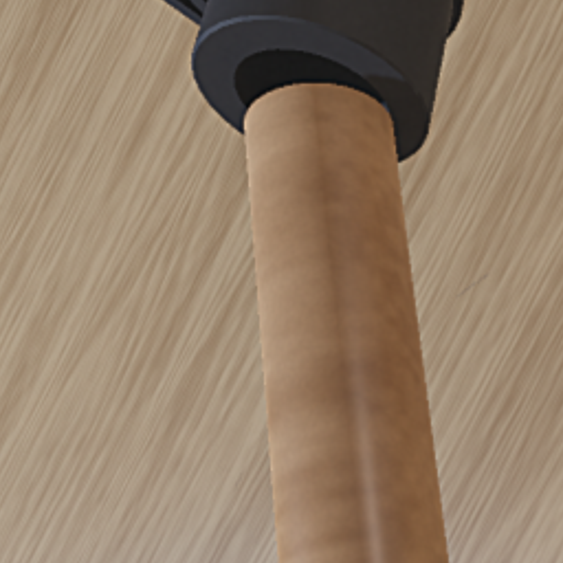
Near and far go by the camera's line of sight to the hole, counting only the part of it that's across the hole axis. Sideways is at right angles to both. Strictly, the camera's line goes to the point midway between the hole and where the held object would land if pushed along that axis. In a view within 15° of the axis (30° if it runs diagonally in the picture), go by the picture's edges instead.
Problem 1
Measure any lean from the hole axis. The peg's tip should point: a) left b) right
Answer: b
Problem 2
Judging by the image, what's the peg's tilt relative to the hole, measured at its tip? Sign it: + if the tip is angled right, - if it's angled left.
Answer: -15°
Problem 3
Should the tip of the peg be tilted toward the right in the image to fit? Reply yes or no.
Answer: yes
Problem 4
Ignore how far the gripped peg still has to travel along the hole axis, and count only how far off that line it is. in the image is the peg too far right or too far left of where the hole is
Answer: too far right
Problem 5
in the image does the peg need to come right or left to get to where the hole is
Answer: left
